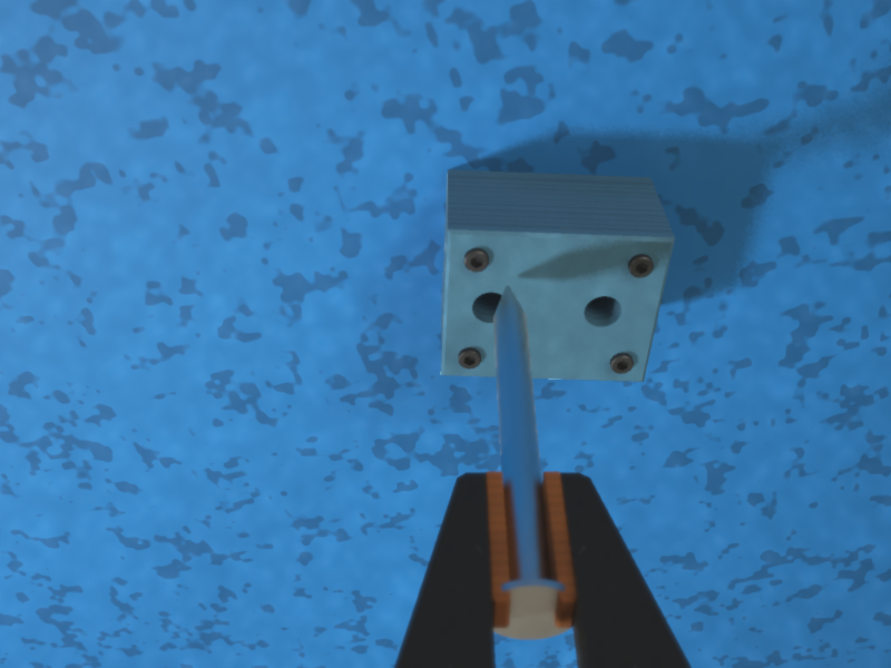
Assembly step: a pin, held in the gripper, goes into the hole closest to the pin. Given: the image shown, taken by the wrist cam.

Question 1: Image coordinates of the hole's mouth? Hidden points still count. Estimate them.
(490, 307)
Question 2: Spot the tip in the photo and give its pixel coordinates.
(507, 287)
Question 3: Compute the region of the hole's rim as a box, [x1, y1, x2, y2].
[472, 292, 509, 323]
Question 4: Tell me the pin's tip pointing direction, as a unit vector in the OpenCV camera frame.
[0.00, -0.67, 0.75]
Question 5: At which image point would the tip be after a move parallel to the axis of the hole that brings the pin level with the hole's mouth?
(506, 279)
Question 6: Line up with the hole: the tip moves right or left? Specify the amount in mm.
left, 3.4 mm
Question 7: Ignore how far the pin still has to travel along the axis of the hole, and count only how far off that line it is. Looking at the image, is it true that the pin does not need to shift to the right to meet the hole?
Yes
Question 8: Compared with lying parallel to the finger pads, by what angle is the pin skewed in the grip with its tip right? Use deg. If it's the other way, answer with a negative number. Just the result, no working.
0
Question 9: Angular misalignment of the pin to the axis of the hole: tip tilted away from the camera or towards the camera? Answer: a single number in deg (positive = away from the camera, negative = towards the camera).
-6
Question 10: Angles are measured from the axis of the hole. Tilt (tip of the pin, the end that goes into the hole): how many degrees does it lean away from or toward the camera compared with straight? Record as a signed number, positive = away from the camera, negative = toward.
-6°
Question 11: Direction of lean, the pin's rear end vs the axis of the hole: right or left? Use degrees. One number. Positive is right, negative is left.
-1
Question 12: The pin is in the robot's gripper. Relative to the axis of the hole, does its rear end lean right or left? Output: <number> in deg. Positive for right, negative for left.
-1
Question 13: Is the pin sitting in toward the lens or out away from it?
in
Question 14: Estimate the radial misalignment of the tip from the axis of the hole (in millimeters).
6.9 mm
